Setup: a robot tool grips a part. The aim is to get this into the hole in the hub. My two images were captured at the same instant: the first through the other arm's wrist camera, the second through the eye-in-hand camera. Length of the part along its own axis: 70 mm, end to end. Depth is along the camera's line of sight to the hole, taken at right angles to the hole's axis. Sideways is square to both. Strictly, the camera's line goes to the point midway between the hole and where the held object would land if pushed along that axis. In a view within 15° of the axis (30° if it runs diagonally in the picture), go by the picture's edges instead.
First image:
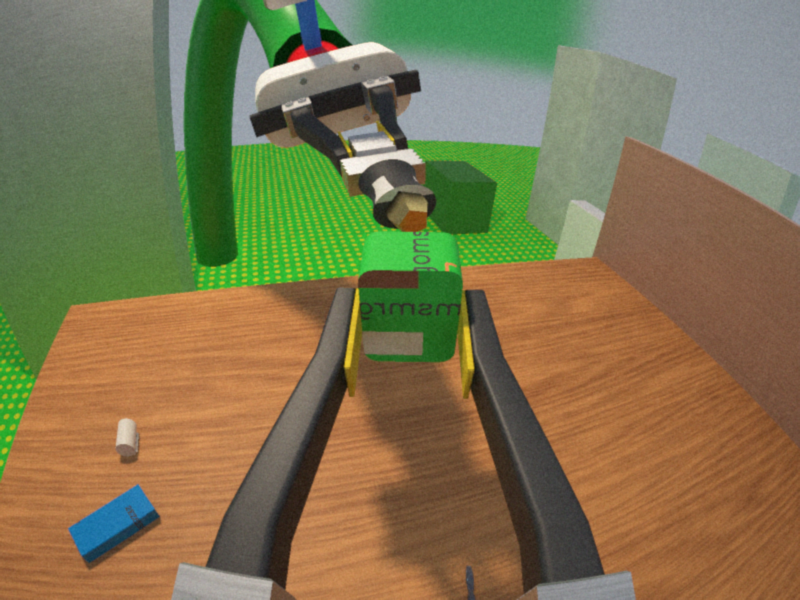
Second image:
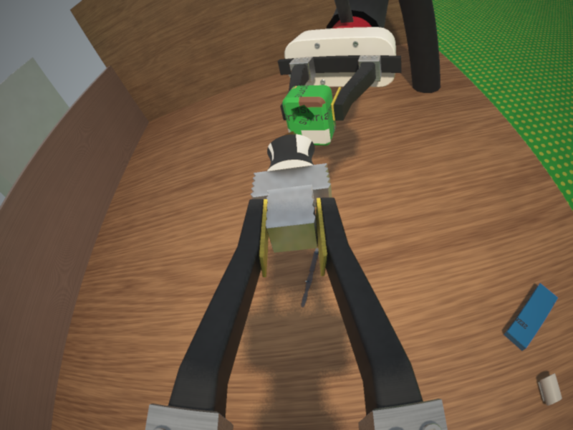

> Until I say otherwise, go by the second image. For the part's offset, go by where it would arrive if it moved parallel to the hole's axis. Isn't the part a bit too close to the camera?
No
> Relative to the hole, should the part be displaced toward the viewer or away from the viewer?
Toward the viewer
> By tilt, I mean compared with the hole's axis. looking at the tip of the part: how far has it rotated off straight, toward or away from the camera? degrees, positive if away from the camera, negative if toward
+12.5°
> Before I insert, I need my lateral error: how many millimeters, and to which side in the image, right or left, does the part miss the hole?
1.1 mm, right
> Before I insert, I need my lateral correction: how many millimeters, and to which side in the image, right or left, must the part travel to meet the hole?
1.1 mm, left
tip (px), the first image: (414, 222)
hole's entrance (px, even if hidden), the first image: (415, 260)
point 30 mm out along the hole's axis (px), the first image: (415, 210)
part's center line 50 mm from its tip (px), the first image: (377, 163)
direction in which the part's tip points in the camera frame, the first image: [0.30, 0.65, -0.70]
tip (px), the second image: (290, 140)
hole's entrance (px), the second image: (302, 115)
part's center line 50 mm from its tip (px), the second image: (292, 201)
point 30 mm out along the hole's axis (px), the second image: (286, 143)
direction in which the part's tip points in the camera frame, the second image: [0.00, -0.68, 0.73]
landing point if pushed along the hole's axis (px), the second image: (303, 118)
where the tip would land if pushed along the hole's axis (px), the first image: (414, 264)
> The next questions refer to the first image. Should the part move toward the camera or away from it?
toward
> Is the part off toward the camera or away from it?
away
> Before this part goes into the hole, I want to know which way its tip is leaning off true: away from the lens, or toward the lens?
Away from the lens
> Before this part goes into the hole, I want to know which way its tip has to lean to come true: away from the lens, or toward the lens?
Toward the lens
